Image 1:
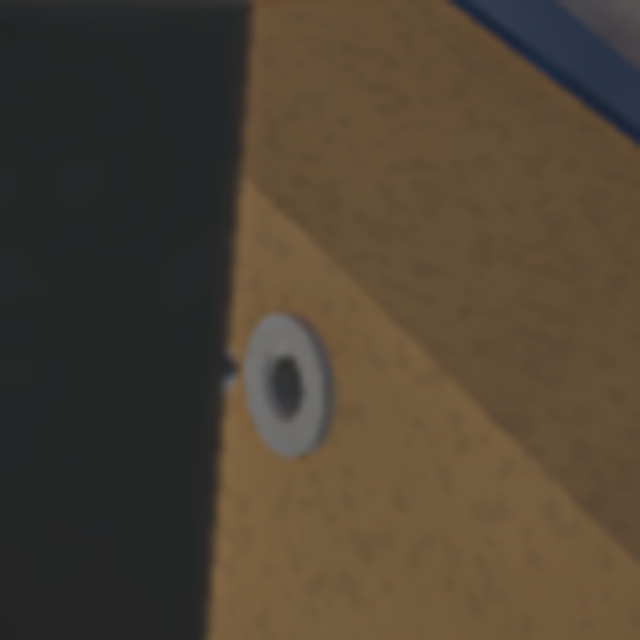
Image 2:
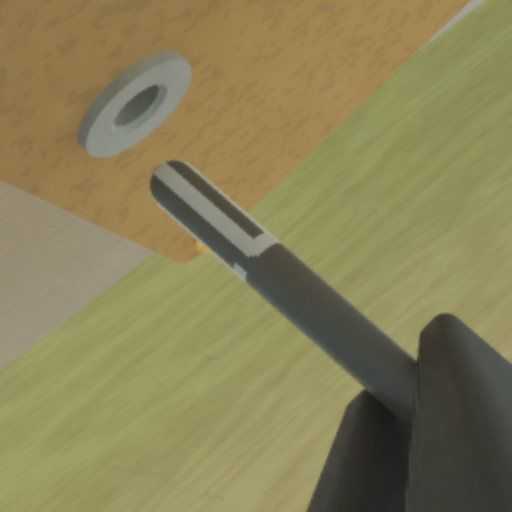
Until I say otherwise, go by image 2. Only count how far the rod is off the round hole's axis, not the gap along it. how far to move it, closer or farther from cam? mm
closer, 0.8 mm
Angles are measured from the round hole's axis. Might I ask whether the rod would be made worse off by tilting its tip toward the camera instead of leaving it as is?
No
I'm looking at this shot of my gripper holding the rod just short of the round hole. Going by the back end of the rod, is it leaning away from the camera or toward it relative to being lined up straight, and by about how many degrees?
Toward the camera, 8°
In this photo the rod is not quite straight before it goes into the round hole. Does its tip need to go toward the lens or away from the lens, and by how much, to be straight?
Toward the lens, 8°
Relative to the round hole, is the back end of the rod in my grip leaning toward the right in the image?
Yes
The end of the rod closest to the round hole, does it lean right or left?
It leans left.
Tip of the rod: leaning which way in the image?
Left
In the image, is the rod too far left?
Yes
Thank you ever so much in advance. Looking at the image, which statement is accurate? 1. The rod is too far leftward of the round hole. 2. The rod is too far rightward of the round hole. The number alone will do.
1
